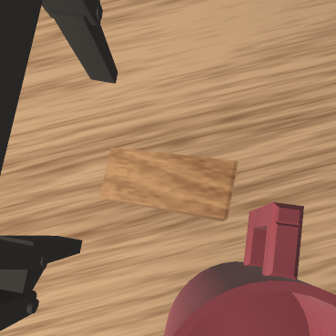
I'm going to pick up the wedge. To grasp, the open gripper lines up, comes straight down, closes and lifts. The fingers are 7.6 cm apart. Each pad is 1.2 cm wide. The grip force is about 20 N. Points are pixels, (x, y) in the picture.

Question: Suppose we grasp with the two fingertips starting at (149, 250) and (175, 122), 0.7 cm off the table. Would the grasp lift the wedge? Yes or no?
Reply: Yes
